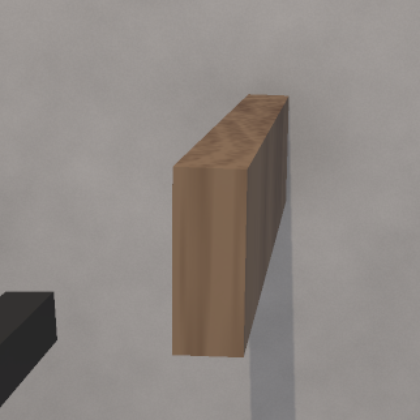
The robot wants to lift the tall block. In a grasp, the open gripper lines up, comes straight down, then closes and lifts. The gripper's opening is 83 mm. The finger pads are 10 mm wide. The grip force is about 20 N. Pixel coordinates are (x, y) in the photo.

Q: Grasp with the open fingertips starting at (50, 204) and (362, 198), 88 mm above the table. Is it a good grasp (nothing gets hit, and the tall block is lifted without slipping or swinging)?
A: Yes
